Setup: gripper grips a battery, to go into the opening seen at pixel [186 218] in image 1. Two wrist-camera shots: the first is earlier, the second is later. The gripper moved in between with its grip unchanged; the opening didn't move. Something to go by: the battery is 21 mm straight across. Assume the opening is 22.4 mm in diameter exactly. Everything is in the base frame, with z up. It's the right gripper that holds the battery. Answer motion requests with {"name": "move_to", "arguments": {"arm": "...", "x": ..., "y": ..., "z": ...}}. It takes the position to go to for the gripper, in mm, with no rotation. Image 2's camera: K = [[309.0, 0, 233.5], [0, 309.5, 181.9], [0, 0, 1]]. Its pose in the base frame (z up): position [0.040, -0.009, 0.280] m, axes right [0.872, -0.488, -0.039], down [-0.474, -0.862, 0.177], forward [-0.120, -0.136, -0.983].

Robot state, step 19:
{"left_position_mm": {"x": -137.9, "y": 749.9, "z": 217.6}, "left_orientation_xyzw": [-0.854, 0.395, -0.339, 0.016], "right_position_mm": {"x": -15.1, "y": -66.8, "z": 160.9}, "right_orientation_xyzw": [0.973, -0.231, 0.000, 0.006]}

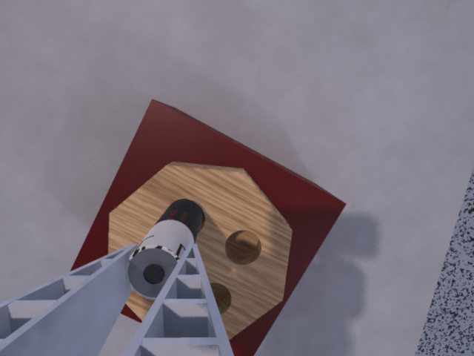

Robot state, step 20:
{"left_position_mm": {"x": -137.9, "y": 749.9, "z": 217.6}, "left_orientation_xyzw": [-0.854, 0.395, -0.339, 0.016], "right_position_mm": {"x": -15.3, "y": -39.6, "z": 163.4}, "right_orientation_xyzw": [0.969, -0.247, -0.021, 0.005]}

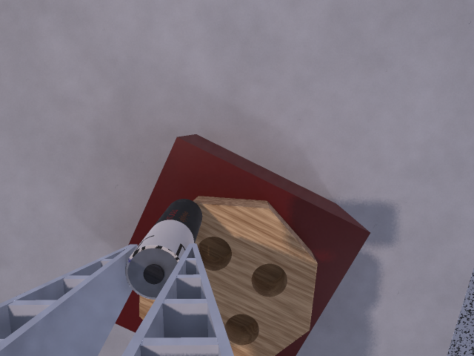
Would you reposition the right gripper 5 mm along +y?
{"name": "move_to", "arguments": {"arm": "right", "x": -15.3, "y": -34.6, "z": 163.4}}
